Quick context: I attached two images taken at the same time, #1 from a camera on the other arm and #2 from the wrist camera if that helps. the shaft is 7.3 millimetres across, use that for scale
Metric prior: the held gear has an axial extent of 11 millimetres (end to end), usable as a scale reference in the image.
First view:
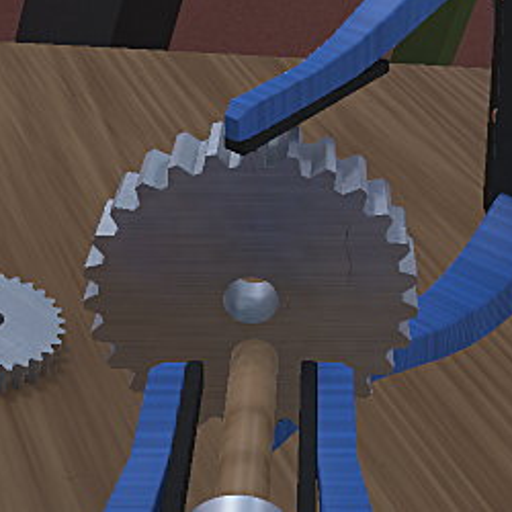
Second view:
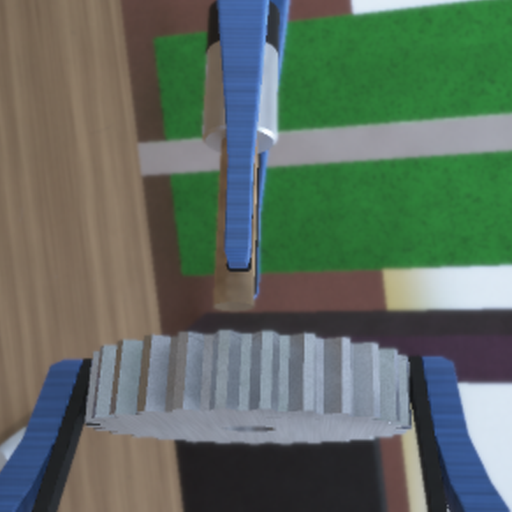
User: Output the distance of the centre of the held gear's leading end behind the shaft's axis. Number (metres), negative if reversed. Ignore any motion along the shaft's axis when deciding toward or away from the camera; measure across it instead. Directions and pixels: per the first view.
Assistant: -0.0034

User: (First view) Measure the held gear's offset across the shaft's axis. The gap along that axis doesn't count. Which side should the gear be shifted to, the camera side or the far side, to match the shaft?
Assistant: The far side, 3.4 mm.

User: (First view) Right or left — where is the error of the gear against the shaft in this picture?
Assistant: Left

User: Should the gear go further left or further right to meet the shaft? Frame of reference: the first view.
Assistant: right

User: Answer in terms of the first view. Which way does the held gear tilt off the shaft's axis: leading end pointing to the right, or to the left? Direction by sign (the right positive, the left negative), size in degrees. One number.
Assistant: 0

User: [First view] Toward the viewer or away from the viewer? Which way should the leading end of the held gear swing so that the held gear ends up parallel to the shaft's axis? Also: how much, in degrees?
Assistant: 1° away

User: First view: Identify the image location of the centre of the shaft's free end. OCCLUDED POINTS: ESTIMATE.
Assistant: x=254, y=358

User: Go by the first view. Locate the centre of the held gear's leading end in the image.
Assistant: x=250, y=300

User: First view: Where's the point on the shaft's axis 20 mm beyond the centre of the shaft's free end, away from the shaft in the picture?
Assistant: x=261, y=277

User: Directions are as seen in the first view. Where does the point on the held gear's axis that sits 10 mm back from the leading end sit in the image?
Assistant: x=254, y=263

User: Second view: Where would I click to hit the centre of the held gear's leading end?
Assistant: x=252, y=362

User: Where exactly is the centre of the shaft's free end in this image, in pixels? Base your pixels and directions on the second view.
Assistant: x=233, y=306

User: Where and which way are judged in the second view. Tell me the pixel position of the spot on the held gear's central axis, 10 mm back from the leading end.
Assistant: x=249, y=424

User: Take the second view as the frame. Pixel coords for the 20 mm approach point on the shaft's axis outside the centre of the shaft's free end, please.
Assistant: x=229, y=428

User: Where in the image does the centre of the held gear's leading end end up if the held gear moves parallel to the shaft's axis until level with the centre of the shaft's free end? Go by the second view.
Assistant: x=253, y=308

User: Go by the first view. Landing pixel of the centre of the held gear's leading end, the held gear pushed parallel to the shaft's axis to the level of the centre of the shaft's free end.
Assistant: x=246, y=339
